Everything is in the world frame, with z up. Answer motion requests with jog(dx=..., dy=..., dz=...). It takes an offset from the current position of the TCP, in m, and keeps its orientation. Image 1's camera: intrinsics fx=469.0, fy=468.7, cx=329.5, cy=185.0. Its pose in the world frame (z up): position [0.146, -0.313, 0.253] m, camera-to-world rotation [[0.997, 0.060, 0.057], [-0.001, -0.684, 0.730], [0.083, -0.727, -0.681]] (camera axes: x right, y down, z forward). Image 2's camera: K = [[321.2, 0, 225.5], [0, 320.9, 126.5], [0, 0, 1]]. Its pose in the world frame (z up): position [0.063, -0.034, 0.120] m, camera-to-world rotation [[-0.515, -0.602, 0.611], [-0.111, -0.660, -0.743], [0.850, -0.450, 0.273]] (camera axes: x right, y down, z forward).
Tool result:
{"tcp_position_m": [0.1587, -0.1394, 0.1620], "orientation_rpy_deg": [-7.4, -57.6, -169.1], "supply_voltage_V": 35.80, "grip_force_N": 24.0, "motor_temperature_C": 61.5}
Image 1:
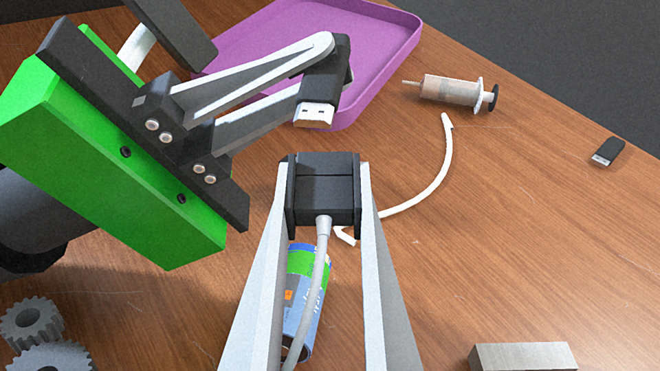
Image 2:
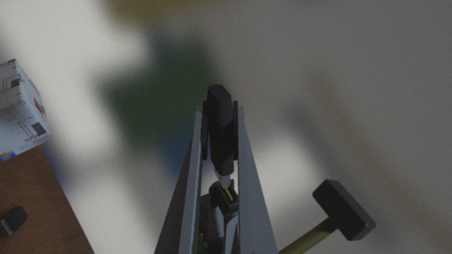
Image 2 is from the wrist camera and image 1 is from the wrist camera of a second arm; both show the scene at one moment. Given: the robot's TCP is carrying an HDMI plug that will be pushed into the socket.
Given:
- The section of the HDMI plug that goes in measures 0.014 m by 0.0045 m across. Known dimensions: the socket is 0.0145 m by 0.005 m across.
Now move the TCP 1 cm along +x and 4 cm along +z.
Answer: jog(dx=0.0100, dy=0.0000, dz=0.0400)
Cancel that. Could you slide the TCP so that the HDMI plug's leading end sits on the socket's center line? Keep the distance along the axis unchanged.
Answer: jog(dx=0.0049, dy=-0.0007, dz=0.0062)
